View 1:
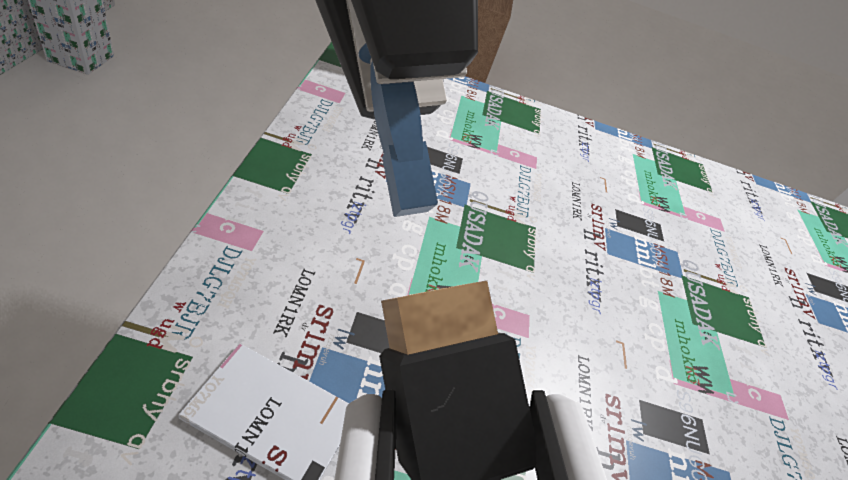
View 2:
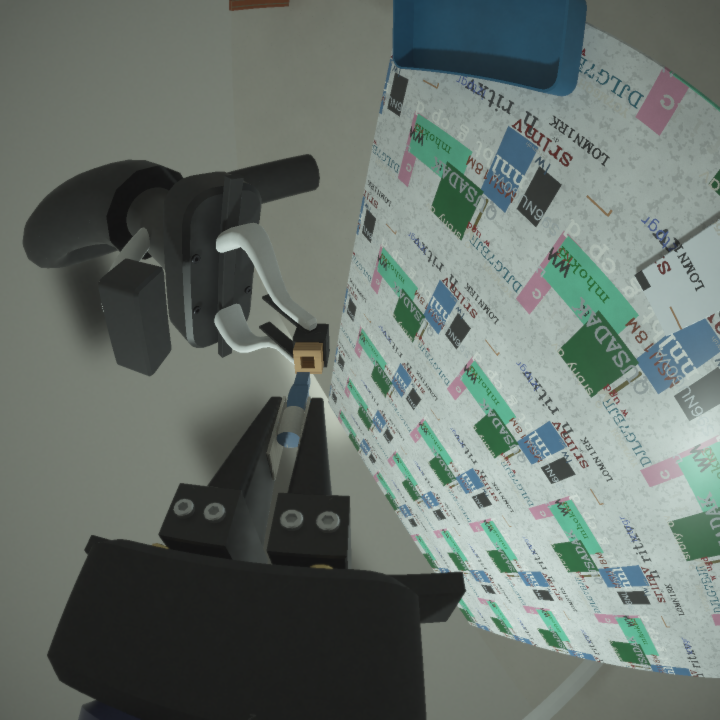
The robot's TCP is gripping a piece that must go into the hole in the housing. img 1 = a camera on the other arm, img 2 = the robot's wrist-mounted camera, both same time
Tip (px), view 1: (415, 211)
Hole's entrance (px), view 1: (430, 291)
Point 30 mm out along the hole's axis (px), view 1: (390, 83)
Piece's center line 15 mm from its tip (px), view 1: (395, 108)
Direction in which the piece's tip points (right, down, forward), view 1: [0.19, 0.98, -0.09]
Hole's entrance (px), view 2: (307, 362)
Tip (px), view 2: (303, 377)
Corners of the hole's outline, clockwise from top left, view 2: (300, 356), (314, 356), (314, 368), (301, 368)
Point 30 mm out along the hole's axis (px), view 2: (296, 405)
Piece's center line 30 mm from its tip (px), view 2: (292, 425)
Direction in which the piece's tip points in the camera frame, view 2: [0.01, -0.54, 0.84]
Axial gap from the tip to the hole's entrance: 11 mm
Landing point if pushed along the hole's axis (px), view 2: (307, 362)
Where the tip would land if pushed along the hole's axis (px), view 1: (430, 291)
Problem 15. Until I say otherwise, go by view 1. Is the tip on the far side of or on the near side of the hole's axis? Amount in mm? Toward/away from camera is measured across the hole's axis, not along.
0 mm
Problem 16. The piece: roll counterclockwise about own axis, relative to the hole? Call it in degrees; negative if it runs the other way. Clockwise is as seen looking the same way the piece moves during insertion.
0.0
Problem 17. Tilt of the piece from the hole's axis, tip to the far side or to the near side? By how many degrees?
0.0 degrees
